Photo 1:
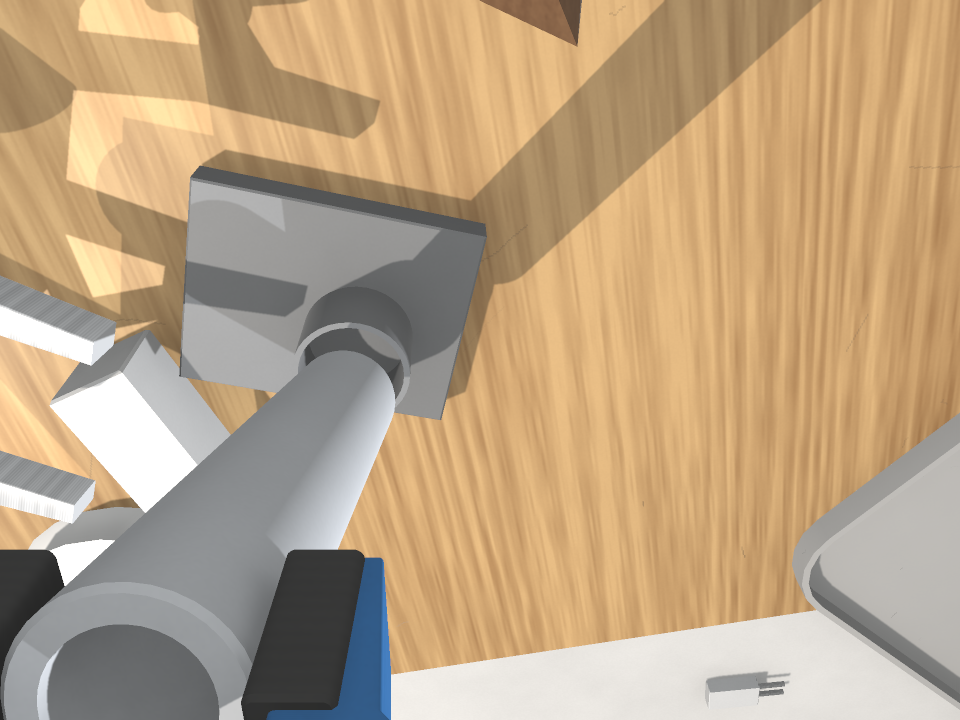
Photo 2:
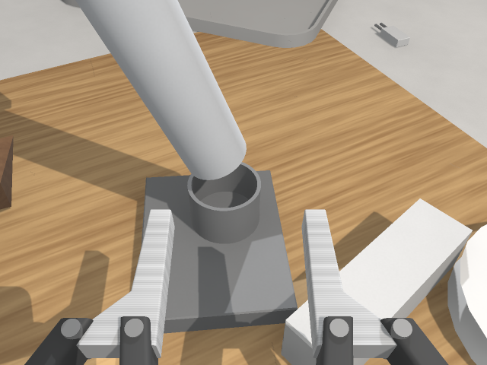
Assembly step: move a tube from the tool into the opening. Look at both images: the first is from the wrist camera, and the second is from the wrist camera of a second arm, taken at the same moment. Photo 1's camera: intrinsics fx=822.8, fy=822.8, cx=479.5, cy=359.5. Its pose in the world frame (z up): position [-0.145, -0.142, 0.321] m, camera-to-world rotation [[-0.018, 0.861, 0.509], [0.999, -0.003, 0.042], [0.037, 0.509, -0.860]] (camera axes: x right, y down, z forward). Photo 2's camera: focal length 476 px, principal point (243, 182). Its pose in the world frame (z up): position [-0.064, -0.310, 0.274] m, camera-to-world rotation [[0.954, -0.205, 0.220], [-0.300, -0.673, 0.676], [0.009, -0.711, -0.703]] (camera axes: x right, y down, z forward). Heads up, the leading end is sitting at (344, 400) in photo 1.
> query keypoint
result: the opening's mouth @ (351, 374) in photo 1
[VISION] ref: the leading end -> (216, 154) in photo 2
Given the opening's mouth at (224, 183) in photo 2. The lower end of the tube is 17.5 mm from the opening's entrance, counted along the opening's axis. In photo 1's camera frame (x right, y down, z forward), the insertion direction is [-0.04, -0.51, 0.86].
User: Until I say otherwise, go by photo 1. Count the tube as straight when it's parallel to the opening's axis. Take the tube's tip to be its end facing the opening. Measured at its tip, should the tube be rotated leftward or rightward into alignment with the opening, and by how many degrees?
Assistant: Leftward, 7°
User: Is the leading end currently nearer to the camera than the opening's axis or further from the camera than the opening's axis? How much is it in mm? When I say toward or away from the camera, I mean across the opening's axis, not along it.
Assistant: 2.9 mm nearer
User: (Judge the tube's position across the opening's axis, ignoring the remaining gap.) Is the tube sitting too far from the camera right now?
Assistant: No
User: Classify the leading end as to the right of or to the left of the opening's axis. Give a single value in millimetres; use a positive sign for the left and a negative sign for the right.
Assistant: 0.5
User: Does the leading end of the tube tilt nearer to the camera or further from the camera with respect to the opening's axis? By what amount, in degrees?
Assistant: 19° further
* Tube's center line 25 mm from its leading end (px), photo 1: (326, 426)
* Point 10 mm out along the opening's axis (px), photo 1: (347, 394)
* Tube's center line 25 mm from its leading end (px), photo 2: (192, 112)
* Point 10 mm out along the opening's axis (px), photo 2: (223, 166)
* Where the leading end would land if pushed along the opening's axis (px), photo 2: (217, 184)
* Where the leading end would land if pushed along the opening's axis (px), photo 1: (351, 364)
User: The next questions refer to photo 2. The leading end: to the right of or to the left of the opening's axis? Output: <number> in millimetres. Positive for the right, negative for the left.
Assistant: -2.9
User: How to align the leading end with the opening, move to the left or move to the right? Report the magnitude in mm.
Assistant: 2.9 mm right
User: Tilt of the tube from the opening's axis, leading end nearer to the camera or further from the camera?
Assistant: Further
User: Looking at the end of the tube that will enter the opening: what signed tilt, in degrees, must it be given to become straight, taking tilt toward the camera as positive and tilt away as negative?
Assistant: 8°
